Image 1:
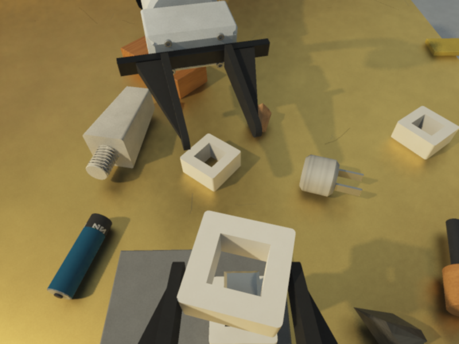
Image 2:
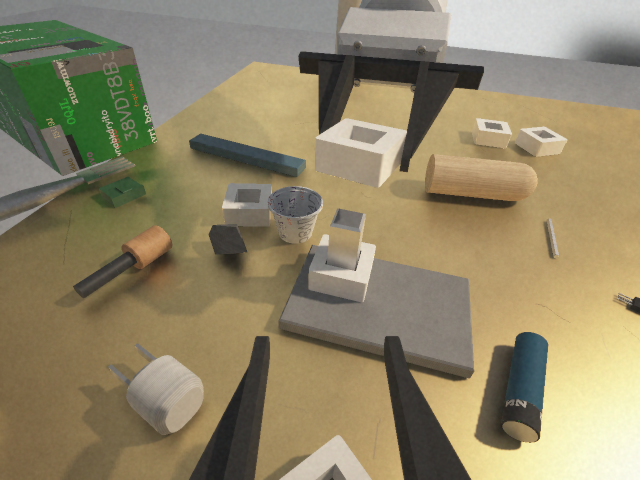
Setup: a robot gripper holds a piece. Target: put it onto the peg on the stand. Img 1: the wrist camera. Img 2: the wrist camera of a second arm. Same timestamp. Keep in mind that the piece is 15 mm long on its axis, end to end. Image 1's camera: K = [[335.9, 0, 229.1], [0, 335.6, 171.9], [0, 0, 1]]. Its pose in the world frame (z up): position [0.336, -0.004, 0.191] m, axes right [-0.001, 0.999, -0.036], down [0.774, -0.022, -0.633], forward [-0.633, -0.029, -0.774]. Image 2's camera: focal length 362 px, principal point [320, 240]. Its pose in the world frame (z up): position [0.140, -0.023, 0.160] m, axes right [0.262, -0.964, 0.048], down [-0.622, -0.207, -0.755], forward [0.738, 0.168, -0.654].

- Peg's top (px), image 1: [241, 287]
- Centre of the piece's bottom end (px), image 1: [238, 278]
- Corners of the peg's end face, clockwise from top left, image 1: [226, 273], [256, 272], [257, 302], [226, 302]
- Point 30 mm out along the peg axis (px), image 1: [241, 256]
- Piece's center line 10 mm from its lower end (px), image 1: [239, 268]
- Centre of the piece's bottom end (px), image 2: [359, 166]
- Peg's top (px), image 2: [348, 218]
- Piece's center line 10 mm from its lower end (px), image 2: [361, 145]
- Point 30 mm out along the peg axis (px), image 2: [355, 164]
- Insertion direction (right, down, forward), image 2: [-0.05, 0.76, 0.65]
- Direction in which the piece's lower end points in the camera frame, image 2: [-0.03, 0.80, 0.60]
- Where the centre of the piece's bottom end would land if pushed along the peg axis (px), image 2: [353, 211]
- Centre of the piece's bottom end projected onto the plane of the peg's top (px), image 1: [239, 303]
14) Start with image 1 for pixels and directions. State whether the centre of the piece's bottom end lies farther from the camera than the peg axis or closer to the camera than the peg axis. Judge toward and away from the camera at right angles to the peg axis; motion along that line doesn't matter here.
Closer
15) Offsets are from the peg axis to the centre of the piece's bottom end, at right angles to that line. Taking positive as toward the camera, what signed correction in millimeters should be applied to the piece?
-6.6 mm
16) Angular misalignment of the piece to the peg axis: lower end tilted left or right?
Left
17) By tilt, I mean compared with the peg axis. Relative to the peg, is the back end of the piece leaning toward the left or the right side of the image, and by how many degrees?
Toward the right side, 2 degrees
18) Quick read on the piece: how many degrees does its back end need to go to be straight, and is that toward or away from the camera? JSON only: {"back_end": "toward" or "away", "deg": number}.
{"back_end": "away", "deg": 4}
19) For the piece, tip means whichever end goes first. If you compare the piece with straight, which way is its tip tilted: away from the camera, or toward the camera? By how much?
Away from the camera, 4 degrees
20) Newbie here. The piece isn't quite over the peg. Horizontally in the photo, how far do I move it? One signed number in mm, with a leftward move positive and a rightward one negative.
-1.2 mm
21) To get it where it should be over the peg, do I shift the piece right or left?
right
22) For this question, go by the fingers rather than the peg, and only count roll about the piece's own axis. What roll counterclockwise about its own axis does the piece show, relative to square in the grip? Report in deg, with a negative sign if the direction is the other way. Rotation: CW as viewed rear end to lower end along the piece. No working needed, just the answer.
-14
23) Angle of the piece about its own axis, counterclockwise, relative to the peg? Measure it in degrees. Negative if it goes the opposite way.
-14
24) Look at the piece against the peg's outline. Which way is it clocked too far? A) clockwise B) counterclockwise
A
